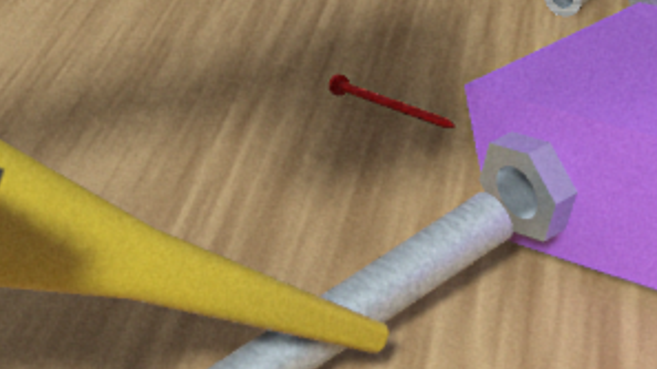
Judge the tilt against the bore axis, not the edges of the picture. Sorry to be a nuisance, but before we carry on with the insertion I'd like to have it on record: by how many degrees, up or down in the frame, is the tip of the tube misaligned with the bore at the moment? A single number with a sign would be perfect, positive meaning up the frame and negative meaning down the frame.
+5°
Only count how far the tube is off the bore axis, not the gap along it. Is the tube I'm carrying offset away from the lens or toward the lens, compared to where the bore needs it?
It's offset away from the lens.
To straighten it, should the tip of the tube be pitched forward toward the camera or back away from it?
The tip should be pitched back away from the camera.
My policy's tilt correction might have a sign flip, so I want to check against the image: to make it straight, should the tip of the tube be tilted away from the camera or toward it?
The tip should be tilted away from the camera.
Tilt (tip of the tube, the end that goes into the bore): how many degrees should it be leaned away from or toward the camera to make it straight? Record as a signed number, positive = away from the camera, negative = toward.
6°
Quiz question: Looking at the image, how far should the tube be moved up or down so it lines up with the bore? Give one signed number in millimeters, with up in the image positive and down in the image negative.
+1.5 mm
